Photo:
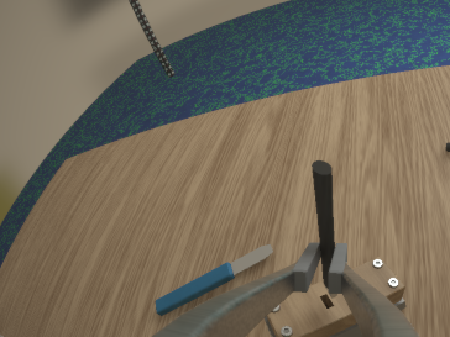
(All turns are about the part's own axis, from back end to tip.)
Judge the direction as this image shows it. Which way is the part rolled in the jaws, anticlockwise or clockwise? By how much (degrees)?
28.9° anticlockwise
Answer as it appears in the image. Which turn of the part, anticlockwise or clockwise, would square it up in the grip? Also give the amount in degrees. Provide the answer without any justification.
28.9° clockwise
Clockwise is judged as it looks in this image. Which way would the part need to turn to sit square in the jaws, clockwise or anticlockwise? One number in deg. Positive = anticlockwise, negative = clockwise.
-28.9
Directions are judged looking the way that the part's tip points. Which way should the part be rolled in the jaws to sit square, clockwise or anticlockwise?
clockwise
